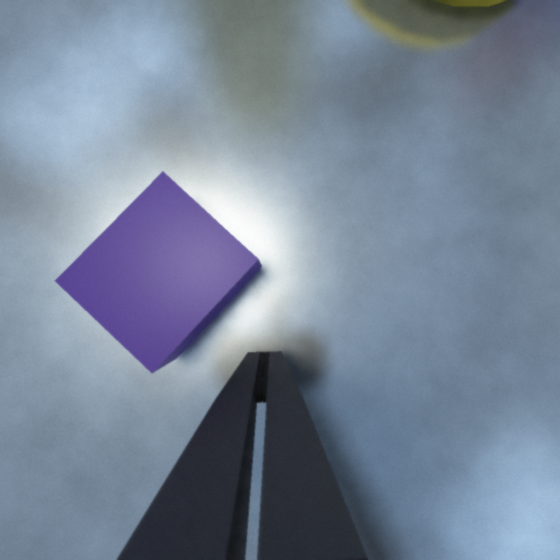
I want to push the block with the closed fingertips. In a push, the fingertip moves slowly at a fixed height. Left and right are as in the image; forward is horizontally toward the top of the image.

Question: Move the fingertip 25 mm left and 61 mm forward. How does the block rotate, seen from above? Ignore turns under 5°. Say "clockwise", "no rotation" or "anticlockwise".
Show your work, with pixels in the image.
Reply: The push goes from [265, 354] to [220, 243].
In the image, it goes mostly up.
The center of mass is at [170, 272]. Projected to the push's height, it's at [175, 274].
The push's line passes right of the center of mass.
Pushing up, right of the center of mass, turns it counterclockwise.
Answer: anticlockwise

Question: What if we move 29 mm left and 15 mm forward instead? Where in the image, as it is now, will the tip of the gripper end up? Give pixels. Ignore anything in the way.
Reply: [211, 326]

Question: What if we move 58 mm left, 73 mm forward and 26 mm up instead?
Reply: [138, 205]
